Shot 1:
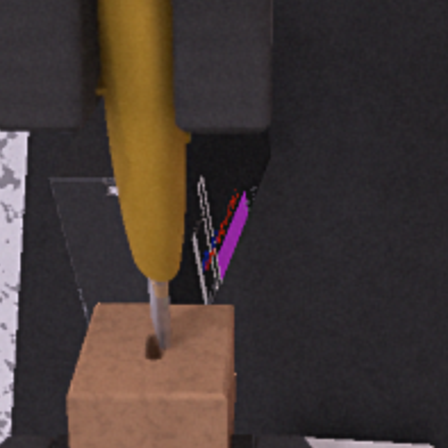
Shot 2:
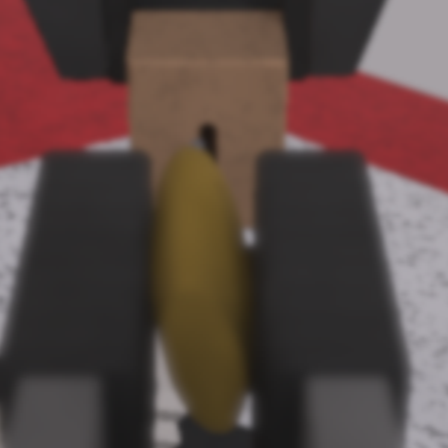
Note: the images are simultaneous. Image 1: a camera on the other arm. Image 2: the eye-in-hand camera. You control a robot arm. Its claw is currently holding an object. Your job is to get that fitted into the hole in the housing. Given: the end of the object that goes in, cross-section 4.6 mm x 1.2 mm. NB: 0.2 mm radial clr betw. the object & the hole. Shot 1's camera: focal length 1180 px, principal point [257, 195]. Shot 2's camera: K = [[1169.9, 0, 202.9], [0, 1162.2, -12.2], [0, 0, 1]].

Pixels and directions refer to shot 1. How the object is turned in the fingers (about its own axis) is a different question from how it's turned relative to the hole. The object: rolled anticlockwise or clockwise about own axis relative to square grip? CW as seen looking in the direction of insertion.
Anticlockwise
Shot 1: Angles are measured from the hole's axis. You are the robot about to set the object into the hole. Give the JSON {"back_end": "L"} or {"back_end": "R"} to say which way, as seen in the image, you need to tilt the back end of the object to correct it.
{"back_end": "R"}
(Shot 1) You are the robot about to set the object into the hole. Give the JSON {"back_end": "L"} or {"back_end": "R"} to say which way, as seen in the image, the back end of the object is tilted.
{"back_end": "L"}
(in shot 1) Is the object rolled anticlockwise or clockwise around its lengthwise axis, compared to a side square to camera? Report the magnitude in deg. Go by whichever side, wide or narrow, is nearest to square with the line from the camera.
8 degrees anticlockwise
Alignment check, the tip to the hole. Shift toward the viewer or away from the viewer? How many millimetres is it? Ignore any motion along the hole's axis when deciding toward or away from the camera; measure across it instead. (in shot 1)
1 mm toward
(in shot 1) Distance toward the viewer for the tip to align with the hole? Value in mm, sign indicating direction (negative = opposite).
1
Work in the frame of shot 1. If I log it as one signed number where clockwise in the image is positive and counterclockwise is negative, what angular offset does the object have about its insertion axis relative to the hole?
-16°
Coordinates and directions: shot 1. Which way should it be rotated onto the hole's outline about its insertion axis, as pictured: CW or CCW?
CW
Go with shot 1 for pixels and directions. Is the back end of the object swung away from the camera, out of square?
No
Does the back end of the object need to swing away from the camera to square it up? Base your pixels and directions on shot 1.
Yes
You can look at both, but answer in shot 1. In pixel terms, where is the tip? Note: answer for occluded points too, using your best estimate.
[162, 332]
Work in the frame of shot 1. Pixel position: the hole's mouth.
[156, 345]
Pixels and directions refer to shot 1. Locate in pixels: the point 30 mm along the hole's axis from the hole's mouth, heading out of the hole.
[143, 21]
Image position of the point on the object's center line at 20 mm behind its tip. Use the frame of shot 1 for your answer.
[147, 156]
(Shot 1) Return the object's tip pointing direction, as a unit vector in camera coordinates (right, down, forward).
[0.01, 0.79, 0.62]
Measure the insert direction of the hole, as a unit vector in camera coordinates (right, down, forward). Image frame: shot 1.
[0.00, 0.93, 0.38]
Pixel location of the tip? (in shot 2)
[202, 163]
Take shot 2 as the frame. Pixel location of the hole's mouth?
[207, 149]
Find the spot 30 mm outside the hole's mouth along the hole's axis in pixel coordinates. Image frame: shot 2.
[209, 387]
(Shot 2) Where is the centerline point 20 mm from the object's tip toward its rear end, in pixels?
[202, 236]
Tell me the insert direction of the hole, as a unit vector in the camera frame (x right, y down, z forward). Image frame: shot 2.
[0.00, -0.38, 0.93]
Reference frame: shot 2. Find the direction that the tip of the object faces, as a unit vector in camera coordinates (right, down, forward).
[0.00, -0.11, 0.99]
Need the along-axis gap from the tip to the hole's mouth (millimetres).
1
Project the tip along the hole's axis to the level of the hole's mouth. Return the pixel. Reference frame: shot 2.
[202, 159]
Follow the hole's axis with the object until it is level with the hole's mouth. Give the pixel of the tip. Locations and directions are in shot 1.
[162, 339]
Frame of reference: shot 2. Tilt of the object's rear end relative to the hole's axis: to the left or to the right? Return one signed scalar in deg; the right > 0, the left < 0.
0
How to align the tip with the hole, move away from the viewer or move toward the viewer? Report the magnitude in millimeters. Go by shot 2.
1 mm toward
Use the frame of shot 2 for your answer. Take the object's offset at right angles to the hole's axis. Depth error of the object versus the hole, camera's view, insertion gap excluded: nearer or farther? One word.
farther
